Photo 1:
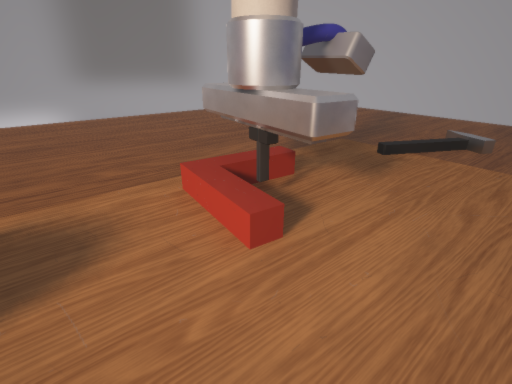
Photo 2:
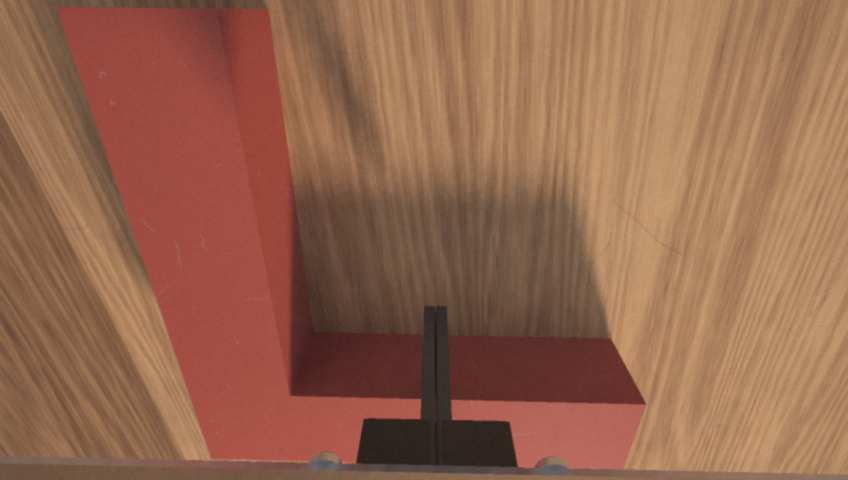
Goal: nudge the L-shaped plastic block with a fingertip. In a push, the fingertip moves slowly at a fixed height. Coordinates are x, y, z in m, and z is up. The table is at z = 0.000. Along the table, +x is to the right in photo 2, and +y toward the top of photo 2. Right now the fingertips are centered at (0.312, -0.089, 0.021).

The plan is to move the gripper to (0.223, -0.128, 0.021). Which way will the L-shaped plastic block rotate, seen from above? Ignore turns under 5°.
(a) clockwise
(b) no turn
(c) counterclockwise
b

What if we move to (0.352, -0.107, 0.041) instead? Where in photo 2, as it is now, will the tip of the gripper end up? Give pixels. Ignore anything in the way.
(590, 425)
